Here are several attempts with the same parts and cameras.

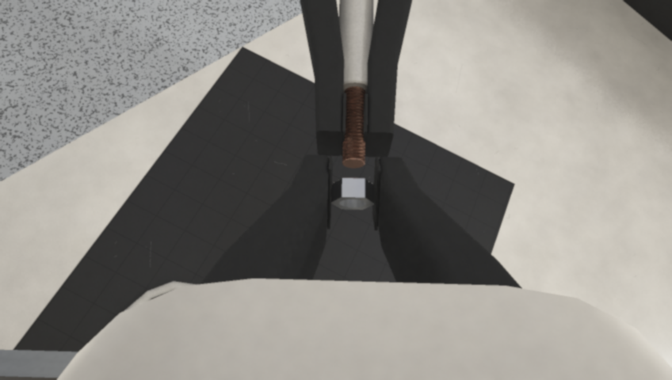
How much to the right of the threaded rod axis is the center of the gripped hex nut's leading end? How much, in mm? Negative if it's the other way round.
-0.1
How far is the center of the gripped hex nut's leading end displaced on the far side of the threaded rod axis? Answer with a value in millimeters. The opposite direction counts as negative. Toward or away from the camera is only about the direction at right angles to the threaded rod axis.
0.0
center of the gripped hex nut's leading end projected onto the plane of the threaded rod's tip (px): (353, 164)
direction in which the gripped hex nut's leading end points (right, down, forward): [0.03, -0.94, 0.34]

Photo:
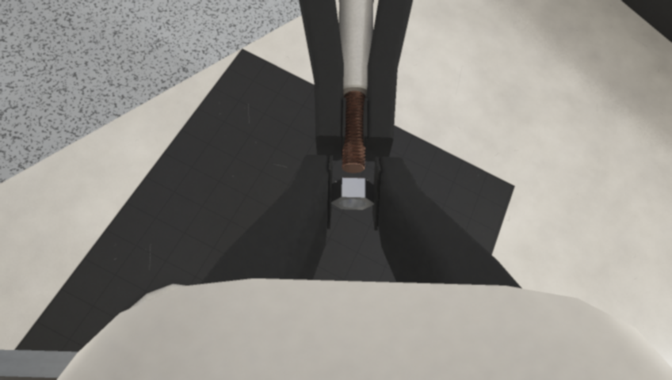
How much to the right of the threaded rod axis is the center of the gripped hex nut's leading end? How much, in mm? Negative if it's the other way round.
0.0
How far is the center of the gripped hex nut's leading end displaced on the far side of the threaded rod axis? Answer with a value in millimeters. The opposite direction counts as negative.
0.0
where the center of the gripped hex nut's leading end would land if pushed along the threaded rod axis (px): (353, 168)
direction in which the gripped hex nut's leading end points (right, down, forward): [0.03, -0.94, 0.34]

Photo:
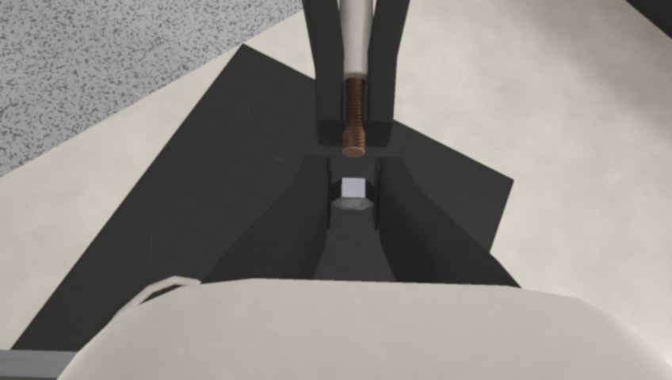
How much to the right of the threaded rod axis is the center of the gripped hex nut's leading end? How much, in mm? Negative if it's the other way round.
0.0
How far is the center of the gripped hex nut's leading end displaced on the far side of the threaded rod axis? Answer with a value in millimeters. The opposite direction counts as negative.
0.0
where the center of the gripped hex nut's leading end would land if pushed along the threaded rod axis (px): (353, 153)
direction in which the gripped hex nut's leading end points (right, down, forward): [0.03, -0.94, 0.34]

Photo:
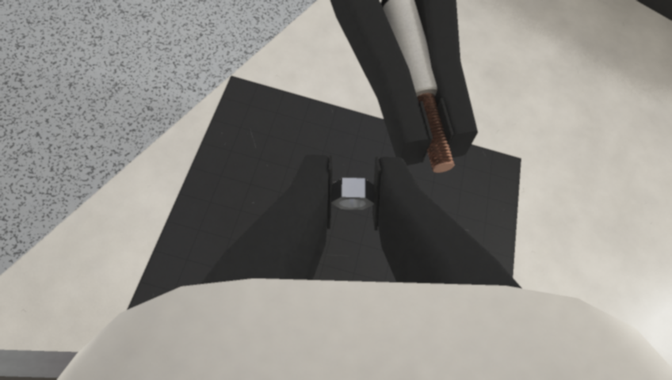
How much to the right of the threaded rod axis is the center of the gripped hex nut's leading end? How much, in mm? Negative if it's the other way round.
-31.2
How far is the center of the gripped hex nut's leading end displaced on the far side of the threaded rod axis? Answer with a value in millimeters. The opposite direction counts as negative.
-9.7
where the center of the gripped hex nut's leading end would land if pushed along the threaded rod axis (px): (352, 180)
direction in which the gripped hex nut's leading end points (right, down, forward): [0.03, -0.94, 0.34]

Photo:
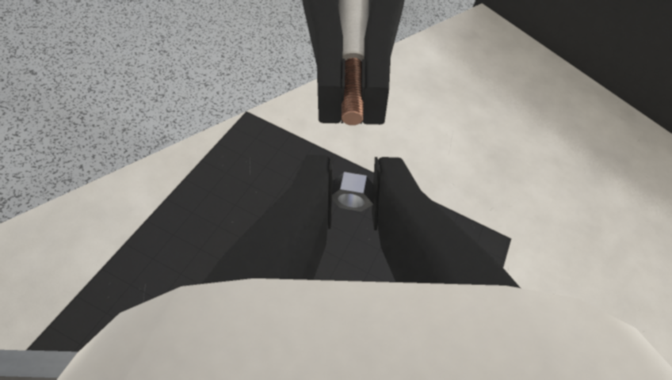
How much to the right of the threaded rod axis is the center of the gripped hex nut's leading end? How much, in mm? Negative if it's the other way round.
+1.0
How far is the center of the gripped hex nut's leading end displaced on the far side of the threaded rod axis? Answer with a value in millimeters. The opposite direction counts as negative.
+1.7
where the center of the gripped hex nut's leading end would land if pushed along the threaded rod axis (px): (355, 122)
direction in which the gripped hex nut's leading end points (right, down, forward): [0.19, -0.85, 0.49]

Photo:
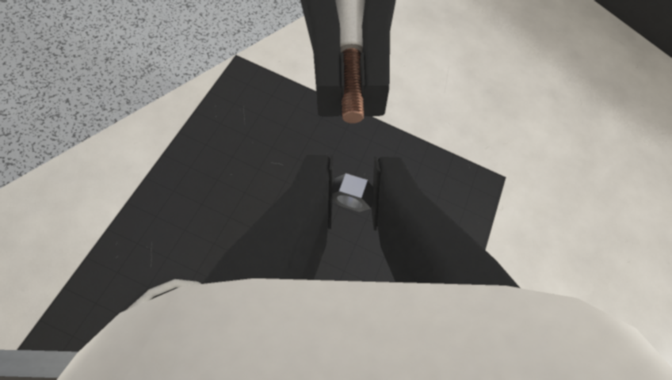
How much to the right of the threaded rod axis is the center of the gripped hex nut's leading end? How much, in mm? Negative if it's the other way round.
+0.3
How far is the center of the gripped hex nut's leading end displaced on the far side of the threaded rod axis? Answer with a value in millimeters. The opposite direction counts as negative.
-1.7
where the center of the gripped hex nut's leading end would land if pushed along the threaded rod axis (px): (353, 115)
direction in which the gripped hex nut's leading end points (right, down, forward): [0.32, -0.87, 0.37]

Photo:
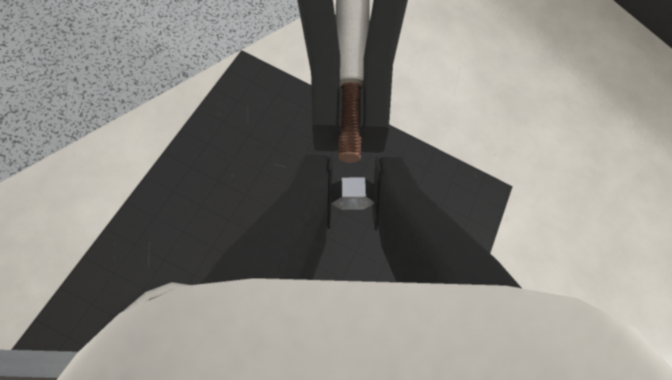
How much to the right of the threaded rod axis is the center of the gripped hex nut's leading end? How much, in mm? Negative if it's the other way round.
+1.3
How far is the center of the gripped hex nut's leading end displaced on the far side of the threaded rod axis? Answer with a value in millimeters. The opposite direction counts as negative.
-0.4
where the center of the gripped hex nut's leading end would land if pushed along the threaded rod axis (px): (353, 157)
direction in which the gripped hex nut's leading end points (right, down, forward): [-0.02, -0.93, 0.36]
